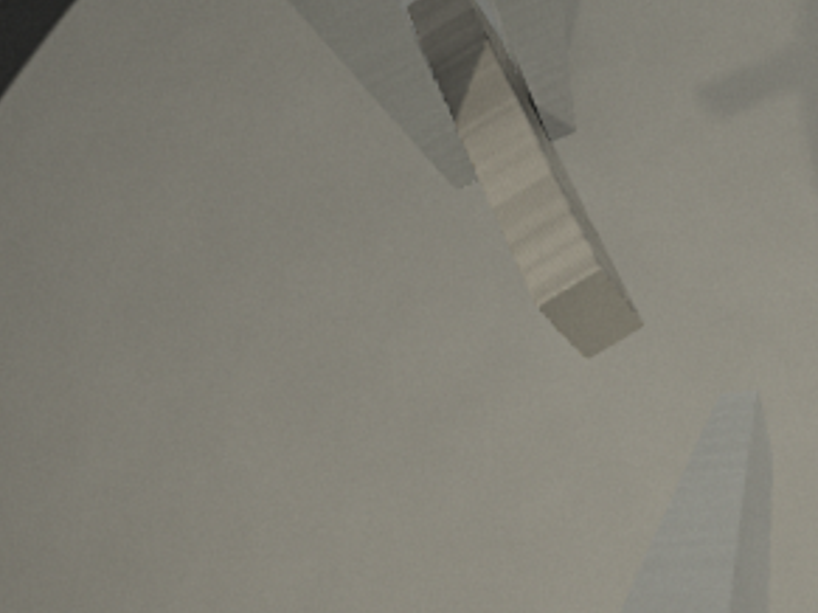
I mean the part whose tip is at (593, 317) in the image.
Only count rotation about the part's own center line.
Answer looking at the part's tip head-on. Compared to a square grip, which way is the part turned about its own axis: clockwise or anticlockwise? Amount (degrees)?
Anticlockwise, 8°
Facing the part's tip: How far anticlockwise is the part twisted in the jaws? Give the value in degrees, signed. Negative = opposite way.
8
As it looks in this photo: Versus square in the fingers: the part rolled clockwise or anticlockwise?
Anticlockwise
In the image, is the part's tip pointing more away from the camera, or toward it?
Toward
